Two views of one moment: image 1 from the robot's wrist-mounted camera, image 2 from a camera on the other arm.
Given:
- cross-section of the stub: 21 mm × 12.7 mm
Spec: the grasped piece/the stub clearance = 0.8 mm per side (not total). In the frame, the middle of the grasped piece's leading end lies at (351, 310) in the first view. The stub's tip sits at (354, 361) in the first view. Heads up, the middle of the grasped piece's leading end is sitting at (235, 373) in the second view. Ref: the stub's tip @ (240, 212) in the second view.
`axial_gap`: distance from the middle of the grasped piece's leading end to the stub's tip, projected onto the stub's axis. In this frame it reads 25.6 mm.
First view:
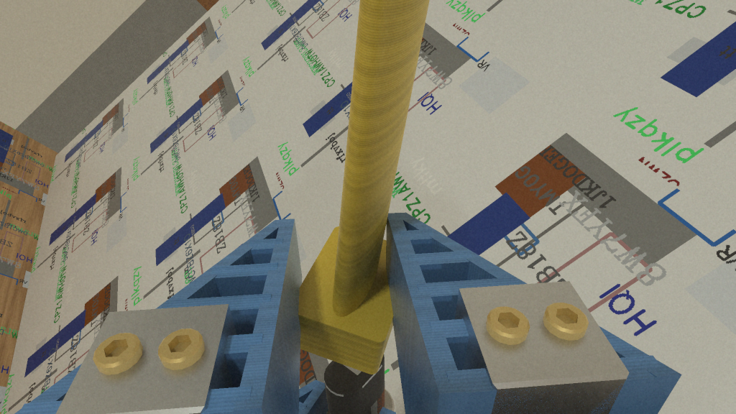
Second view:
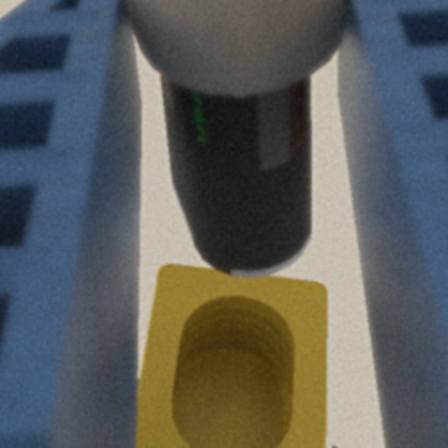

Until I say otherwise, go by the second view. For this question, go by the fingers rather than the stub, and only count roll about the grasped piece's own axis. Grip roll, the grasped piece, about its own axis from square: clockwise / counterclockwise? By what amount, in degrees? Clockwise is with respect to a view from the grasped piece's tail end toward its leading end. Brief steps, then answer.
Across its leading end, its midline runs from (142, 362) to (327, 384)
Square in the fingers, that would run from (154, 333) to (319, 416)
So it's rolled about 23° clockwise
Final answer: Clockwise, 23 deg
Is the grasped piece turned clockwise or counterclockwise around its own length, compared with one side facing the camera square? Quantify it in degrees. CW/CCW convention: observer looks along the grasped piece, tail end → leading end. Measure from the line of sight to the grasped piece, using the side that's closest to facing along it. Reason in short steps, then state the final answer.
Across its leading end, its midline runs from (142, 362) to (327, 384)
Square to the camera, that would run from (143, 355) to (327, 391)
So it's rolled about 5° clockwise
Final answer: Clockwise, 5 deg
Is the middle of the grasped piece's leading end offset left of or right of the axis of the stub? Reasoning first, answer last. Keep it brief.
Leading end at (235, 373), stub at (240, 212)
Gap along the axis ≈ 25.6 mm
Pushed straight on, it lands at (224, 231)
Its miss has a component of 17.4 px left
Scale that way ≈ 9.21 px/mm
Offset = 17.4 / 9.21 = 1.9 mm
Final answer: Left
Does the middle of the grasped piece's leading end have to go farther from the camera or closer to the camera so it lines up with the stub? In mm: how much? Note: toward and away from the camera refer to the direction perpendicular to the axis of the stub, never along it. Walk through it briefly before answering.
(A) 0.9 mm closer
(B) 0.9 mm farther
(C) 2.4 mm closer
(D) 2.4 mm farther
The second view: leading end at (235, 373), stub at (240, 212)
The first view: leading end at (351, 310), stub at (354, 361)
Let g be the gap along the axis, d the offset away from the second view's camera, and s the offset to the right in the second view
s ≈ -1.9 mm
In the second view it looks 18.8 mm out along the axis: 0.66 g - 0.75 d - 0.01 s = 18.8
In the first view it looks 12.4 mm out along the axis: 0.58 g + 0.7 d + 0.41 s = 12.4
Solving: g = 25.7 mm, d = -2.4 mm
Final answer: D
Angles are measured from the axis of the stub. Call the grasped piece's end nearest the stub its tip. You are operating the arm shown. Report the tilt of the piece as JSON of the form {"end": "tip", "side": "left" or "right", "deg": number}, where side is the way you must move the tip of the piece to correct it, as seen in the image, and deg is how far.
{"end": "tip", "side": "left", "deg": 9}
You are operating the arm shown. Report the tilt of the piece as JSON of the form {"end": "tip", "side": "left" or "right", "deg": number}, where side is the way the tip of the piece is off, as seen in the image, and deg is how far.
{"end": "tip", "side": "right", "deg": 9}
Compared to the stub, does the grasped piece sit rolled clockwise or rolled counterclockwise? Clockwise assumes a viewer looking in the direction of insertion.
Counterclockwise
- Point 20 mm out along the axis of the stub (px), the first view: (350, 316)
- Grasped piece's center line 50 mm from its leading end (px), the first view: (375, 147)
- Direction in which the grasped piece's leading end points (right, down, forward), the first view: [-0.11, 0.77, 0.63]
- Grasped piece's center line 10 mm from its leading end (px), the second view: (226, 421)
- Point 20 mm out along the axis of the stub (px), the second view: (247, 326)
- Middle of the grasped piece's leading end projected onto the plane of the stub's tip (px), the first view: (356, 370)
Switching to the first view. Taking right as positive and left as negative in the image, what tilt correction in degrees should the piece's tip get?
8°
